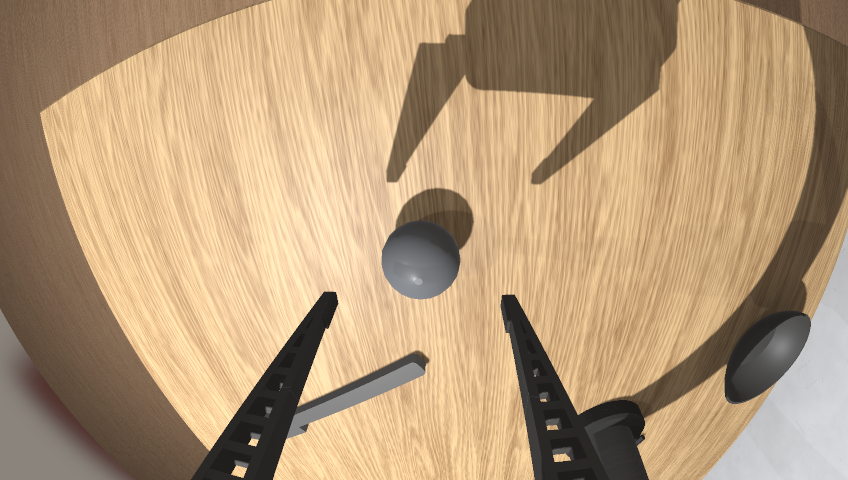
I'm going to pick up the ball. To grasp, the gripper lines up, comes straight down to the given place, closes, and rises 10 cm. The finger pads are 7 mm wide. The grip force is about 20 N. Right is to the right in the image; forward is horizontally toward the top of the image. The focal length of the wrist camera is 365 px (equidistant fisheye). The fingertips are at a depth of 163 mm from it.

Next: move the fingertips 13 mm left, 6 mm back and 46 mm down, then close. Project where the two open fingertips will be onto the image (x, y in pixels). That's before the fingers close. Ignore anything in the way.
(336, 258) and (466, 260)

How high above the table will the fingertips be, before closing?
27 mm

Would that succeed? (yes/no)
yes
